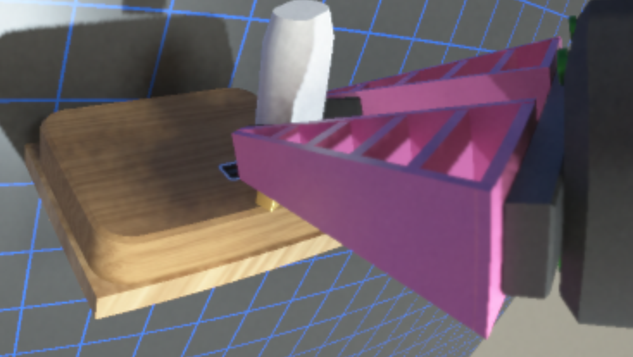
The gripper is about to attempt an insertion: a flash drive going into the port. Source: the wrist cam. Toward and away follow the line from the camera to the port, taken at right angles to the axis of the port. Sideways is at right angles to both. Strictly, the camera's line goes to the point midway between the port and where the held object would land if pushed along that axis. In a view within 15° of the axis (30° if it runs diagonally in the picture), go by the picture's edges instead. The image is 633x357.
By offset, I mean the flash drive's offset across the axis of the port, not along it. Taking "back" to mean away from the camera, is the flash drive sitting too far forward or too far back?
too far forward

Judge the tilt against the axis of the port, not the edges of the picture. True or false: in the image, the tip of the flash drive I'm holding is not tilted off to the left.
True

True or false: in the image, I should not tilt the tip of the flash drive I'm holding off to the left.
False

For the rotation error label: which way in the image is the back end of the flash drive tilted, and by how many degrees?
Left, 6.0°

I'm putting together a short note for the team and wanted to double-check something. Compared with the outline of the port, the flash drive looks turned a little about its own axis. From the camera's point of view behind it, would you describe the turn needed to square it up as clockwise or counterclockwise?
Clockwise

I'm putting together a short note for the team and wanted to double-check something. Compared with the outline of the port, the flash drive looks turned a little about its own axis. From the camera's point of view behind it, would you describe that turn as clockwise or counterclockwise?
Counterclockwise

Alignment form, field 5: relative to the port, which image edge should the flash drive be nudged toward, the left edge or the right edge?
Left edge

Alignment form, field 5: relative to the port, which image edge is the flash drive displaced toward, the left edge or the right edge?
Right edge

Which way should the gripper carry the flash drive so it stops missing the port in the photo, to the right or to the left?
It should carry it to the left.
